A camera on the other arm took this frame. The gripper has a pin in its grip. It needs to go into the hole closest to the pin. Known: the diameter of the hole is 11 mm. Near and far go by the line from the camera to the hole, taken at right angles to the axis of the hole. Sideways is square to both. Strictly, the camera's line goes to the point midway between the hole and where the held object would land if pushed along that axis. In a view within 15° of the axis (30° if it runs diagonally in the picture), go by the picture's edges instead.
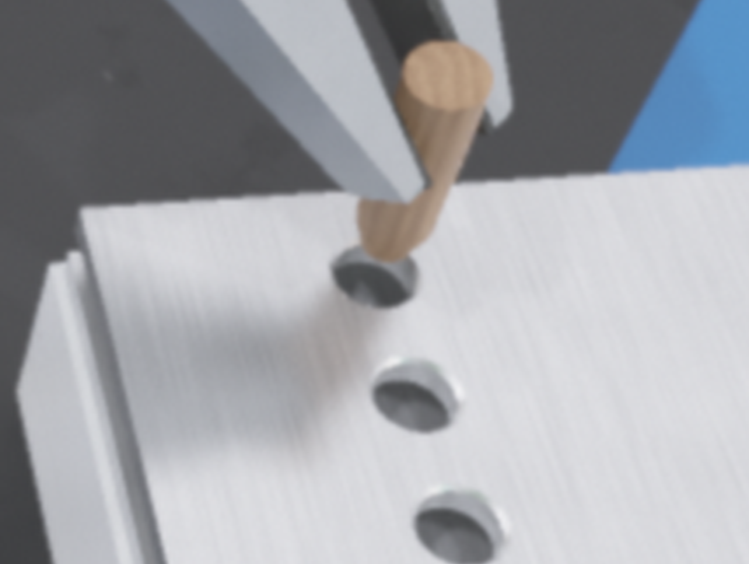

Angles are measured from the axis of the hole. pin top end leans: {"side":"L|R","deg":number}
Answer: {"side":"L","deg":2}
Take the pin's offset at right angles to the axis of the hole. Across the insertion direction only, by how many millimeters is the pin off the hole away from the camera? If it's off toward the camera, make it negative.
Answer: +3.1 mm
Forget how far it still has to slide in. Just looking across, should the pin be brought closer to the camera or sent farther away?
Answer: closer
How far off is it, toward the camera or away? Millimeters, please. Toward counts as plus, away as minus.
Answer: -3.1 mm
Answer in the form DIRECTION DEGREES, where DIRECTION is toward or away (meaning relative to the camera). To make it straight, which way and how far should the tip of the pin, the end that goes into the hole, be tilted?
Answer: toward 7
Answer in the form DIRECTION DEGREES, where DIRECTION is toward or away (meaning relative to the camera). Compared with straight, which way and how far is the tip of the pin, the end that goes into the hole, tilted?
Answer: away 7
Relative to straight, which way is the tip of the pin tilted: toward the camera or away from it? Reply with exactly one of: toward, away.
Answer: away
